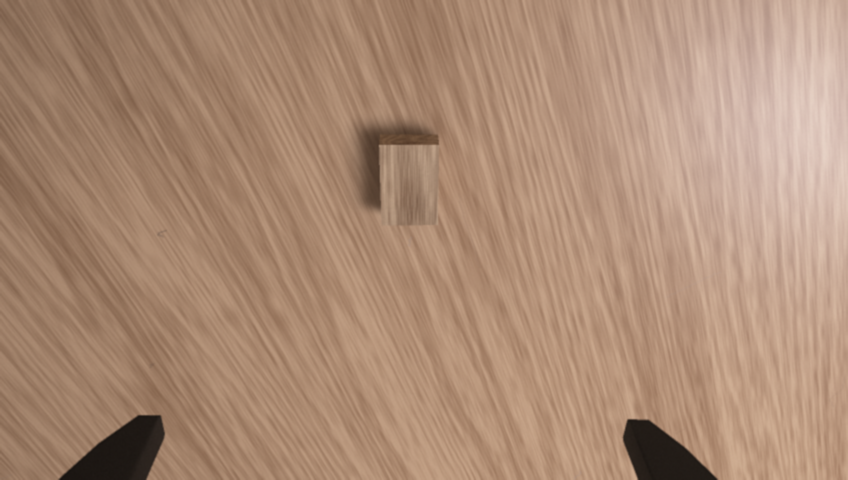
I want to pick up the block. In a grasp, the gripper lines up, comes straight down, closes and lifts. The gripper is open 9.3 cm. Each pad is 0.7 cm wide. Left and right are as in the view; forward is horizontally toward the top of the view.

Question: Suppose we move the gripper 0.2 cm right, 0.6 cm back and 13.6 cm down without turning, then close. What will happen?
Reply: It's held firmly, and lifts cleanly.

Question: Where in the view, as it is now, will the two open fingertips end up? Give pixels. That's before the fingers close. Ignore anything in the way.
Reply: (284, 175) and (526, 180)

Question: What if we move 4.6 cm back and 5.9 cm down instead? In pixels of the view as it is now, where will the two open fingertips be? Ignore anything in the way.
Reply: (252, 392) and (549, 395)

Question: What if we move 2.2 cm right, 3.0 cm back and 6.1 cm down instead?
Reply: (321, 347) and (625, 351)

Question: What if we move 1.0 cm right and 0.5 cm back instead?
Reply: (219, 440) and (671, 443)

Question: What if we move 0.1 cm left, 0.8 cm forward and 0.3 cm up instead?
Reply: (143, 404) and (627, 408)

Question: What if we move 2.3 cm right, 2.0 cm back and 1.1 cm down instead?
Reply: (297, 452) and (698, 454)
